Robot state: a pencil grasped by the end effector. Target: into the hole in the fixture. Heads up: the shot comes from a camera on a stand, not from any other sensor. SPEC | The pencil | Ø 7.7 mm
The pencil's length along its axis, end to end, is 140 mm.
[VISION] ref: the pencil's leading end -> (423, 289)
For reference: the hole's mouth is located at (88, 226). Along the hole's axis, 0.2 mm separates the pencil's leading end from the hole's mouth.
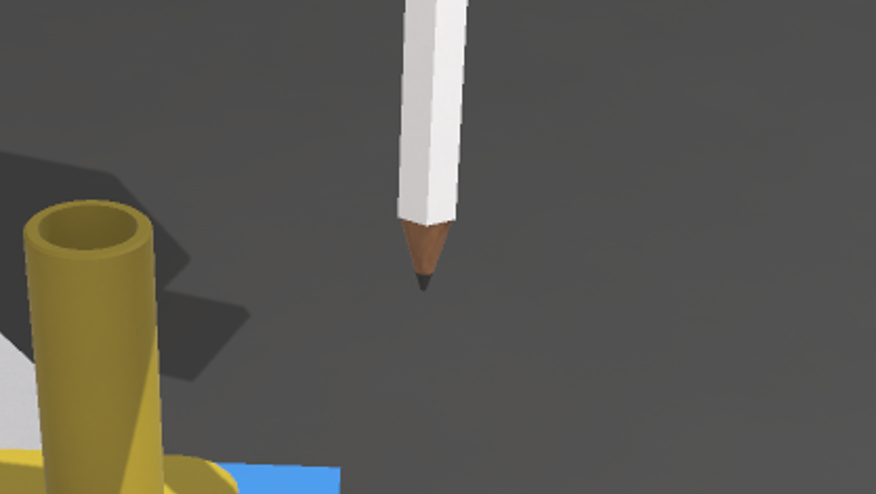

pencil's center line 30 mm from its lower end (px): (433, 51)
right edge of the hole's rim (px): (138, 227)
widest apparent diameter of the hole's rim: 100 px
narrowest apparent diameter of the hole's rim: 45 px
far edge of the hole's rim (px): (91, 204)
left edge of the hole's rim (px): (37, 226)
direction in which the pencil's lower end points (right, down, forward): [-0.05, 0.83, 0.56]
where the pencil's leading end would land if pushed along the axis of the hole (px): (423, 290)
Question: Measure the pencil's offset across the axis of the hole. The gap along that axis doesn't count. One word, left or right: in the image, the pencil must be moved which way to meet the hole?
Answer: left
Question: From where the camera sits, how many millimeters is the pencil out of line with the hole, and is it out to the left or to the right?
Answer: 40.7 mm, to the right
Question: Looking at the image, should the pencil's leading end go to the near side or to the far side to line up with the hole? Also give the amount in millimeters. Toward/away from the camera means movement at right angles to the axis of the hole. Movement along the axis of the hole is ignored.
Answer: far side, 16.3 mm
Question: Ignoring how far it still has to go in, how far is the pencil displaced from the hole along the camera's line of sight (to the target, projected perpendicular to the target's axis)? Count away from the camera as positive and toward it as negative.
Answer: -16.3 mm
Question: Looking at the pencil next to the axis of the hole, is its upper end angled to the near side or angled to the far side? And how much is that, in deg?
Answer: 0 degrees
